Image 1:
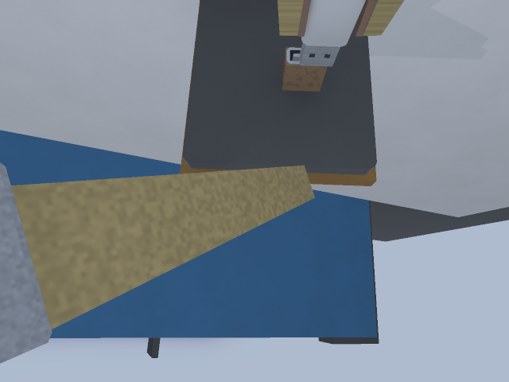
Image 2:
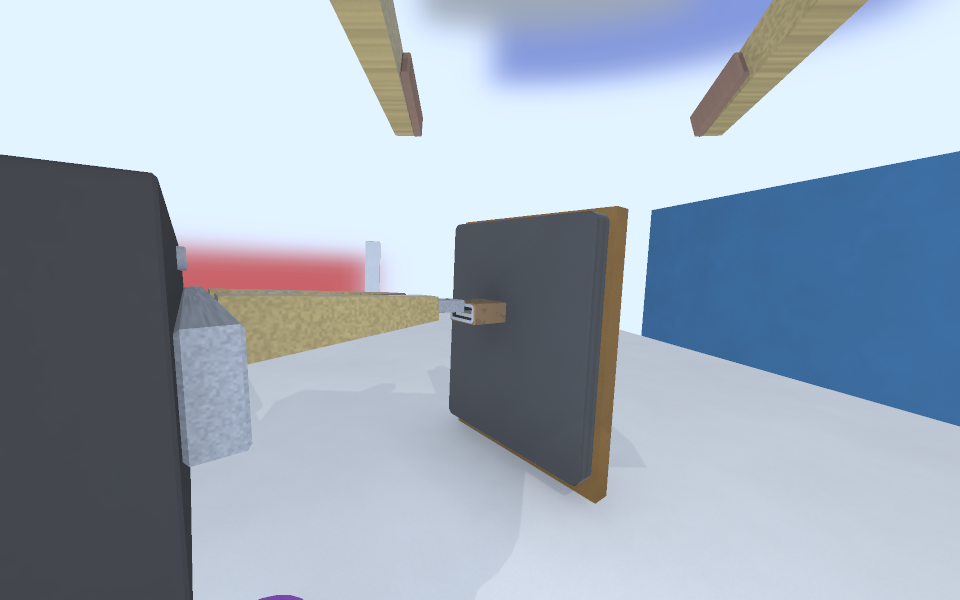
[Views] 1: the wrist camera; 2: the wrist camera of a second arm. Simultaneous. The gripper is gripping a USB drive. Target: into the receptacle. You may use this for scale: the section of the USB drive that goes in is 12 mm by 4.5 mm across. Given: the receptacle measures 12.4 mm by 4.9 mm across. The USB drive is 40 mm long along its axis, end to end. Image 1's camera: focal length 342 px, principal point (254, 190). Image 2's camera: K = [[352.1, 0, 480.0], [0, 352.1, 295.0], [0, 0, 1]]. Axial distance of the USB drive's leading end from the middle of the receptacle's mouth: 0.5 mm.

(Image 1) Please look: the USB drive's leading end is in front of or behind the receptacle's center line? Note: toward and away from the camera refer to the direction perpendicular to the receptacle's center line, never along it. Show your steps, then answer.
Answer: Image 1: leading end at (315, 61), receptacle at (306, 56)
Image 2: leading end at (456, 304), receptacle at (461, 312)
Let g be the gap along the axis, d the offset away from image 1's camera, and s the offset to the right in image 1
s ≈ 3.7 mm
In image 1 it looks -1.2 mm out along the axis: 0.64 g + 0.77 d - 0.02 s = -1.2
In image 2 it looks -3.0 mm across the axis (down is positive): 0.93 d - 0.36 s = -3.0
Solving: g = 0.4 mm, d = -1.8 mm
Final answer: in front

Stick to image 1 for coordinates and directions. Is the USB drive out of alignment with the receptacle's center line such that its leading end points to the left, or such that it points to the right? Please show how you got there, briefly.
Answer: Leading end at (315, 61)
20 mm back along its center line: (330, 18)
If it were straight, that would be at (326, 18)
The difference has a component of 3.4 px to the right
At about 3.26 px/mm, that's 3.4 / 3.26 = 1.0 mm
Its tail end leans asin(1.0 / 20) = 3° that way, so its leading end points to the left
Final answer: left

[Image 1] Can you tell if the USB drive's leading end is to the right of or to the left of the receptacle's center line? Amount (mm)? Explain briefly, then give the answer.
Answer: Leading end at (315, 61), receptacle at (306, 56)
Gap along the axis ≈ 0.5 mm
Pushed straight in, it lands at (315, 62)
Its miss has a component of 10.0 px to the right
Scale that way ≈ 2.74 px/mm
Offset = 10.0 / 2.74 = 3.6 mm
Final answer: right, 3.6 mm

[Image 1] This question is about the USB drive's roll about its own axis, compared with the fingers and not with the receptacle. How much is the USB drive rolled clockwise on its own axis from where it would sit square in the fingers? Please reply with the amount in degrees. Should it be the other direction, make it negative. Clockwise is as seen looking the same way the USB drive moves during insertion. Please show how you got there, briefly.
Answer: Across its leading end, its midline runs from (299, 60) to (332, 61)
Square in the fingers, that would run from (299, 60) to (332, 61)
So it's rolled about 0°
Final answer: 0
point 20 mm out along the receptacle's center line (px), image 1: (315, 12)
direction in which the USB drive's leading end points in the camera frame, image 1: [-0.05, 0.30, 0.95]
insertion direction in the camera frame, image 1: [0.00, 0.30, 0.95]
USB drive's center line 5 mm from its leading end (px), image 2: (445, 305)
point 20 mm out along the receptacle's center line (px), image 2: (415, 314)
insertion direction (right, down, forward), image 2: [0.77, -0.02, 0.64]
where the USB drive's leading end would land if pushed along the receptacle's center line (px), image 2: (457, 304)

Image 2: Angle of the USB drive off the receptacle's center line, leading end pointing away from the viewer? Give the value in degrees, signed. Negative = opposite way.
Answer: -3
